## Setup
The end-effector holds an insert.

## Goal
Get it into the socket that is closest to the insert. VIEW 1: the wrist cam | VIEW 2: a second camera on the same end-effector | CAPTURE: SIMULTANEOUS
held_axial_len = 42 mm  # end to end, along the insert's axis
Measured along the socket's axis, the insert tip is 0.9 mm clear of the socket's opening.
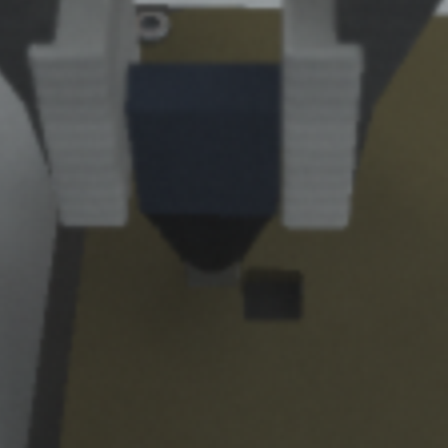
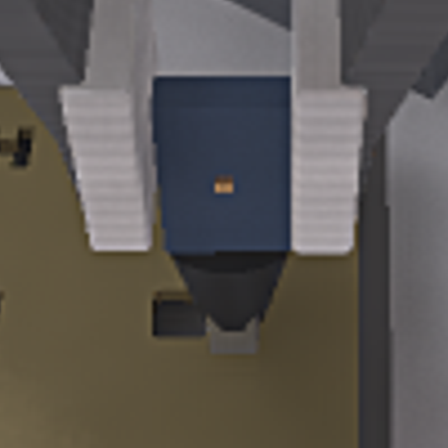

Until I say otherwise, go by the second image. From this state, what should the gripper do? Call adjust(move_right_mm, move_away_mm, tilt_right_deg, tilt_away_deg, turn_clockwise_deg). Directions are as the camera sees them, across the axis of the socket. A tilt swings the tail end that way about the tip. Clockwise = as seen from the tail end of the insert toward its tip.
adjust(-7.1, 4.9, -1, -10, 2)

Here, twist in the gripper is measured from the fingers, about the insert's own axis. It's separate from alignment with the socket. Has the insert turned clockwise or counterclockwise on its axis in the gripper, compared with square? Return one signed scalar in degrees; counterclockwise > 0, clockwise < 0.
0

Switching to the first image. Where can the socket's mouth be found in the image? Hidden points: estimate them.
(272, 294)

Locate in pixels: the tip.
(212, 262)

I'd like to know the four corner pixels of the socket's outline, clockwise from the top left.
(243, 267), (303, 269), (302, 321), (240, 319)

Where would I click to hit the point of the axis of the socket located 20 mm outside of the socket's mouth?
(275, 198)

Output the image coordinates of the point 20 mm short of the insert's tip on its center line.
(209, 189)

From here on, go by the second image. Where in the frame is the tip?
(234, 335)

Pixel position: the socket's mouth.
(180, 313)

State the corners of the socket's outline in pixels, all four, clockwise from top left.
(155, 289), (209, 291), (206, 338), (150, 337)

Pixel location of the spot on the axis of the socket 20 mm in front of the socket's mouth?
(169, 231)

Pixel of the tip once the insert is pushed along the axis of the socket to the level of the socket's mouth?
(234, 338)

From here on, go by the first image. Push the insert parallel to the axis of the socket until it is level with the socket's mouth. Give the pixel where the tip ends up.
(212, 266)
